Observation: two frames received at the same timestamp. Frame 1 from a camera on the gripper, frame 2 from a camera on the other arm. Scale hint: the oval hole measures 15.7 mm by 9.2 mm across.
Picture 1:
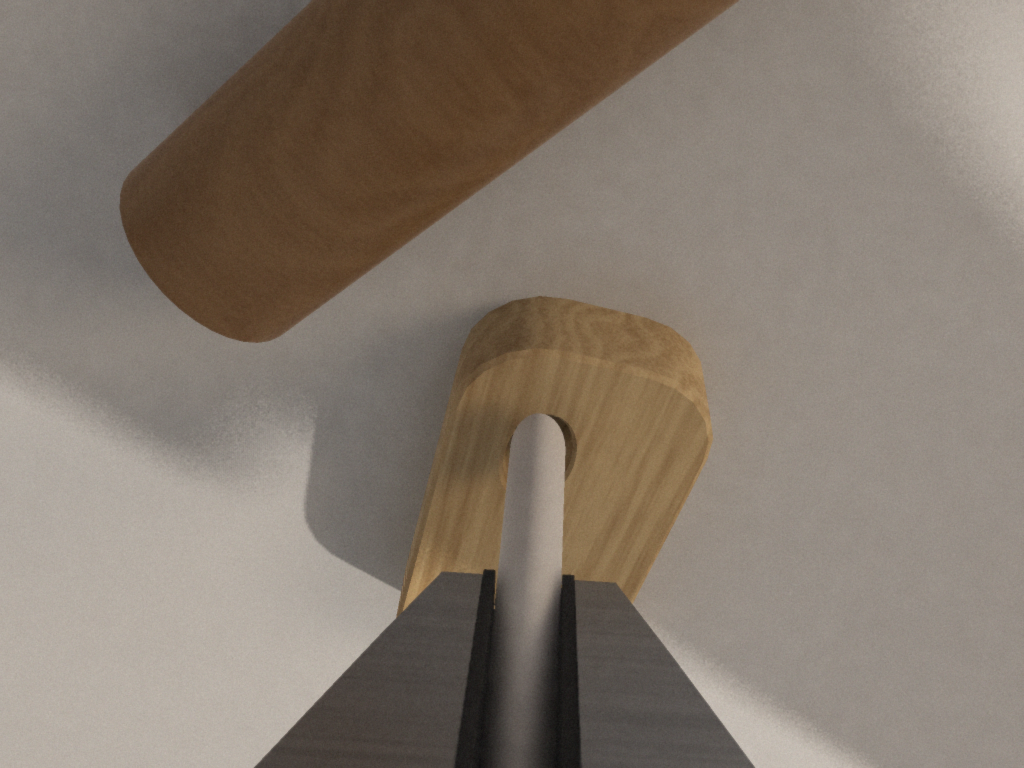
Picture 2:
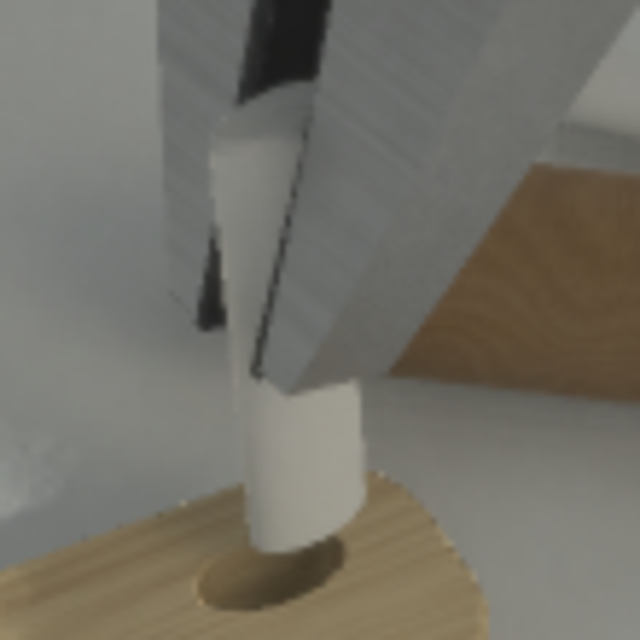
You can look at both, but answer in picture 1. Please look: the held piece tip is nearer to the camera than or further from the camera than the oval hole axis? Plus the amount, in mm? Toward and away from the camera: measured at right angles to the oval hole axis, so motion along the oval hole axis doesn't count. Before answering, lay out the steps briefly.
Picture 1: tip at (537, 447), oval hole at (537, 459)
Picture 2: tip at (308, 521), oval hole at (269, 568)
Let g be the gap along the axis, d the offset away from picture 1's camera, and s the offset to the right in picture 1
s ≈ 0.0 mm
In picture 1 it looks -1.5 mm out along the axis: 0.68 g + 0.73 d = -1.5
In picture 2 it looks 4.5 mm out along the axis: 0.69 g - 0.41 d - 0.6 s = 4.5
Solving: g = 3.4 mm, d = -5.2 mm
Answer: Nearer, 5.2 mm
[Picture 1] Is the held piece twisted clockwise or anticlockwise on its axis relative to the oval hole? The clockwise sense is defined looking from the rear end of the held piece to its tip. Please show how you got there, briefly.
Across its tip, its midline runs from (517, 446) to (557, 449)
Matched to the oval hole, that would run from (518, 443) to (557, 452)
So it's rolled about 12° anticlockwise
Answer: Anticlockwise
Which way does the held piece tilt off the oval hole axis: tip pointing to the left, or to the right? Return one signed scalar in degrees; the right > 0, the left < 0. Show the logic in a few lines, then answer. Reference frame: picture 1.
Tip at (537, 447)
30 mm back along its center line: (525, 640)
If it were straight, that would be at (527, 637)
The difference has a component of 1.7 px to the left
At about 9.42 px/mm, that's 1.7 / 9.42 = 0.2 mm
Its rear end leans asin(0.2 / 30) = 0° that way
Answer: 0
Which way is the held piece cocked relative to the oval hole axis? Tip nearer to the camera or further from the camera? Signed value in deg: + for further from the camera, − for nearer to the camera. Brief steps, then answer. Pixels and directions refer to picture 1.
If it were straight, the held piece would be seen about 42° from end-on
It's seen about 43° from end-on
Its rear end leans 43 - 42 = 1° further from the camera, so its tip points nearer to the camera
Answer: -1
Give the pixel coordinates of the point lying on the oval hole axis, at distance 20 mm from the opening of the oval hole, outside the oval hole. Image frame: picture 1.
(530, 571)
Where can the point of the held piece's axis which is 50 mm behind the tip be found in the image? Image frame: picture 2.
(275, 129)
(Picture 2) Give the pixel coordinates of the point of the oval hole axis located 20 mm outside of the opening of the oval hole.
(259, 426)
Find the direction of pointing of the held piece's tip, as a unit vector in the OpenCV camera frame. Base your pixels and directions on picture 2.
[0.05, 0.62, 0.78]
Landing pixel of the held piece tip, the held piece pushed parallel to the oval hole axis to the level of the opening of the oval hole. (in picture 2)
(310, 545)
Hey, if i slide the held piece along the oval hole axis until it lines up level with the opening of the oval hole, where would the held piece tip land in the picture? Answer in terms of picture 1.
(538, 430)
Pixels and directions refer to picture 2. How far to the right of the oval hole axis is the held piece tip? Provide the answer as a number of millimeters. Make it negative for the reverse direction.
+4.3
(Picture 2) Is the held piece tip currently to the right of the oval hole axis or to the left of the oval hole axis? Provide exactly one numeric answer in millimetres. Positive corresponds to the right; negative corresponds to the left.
+4.3
